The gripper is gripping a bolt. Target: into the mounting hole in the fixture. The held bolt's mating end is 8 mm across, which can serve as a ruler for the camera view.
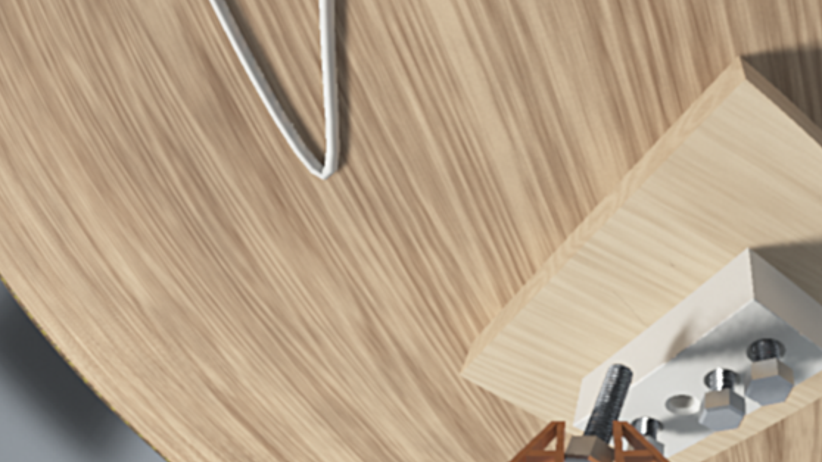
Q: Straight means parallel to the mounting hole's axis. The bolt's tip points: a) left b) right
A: b
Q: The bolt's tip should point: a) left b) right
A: a
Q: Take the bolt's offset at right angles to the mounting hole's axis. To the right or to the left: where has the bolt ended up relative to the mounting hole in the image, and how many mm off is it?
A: To the left, 20.0 mm
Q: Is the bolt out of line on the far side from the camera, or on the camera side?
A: On the camera side, 21.1 mm.
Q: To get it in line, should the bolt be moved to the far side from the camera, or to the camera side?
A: To the far side from the camera, 21.1 mm.
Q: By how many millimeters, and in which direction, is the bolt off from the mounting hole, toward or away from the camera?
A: 21.1 mm toward the camera
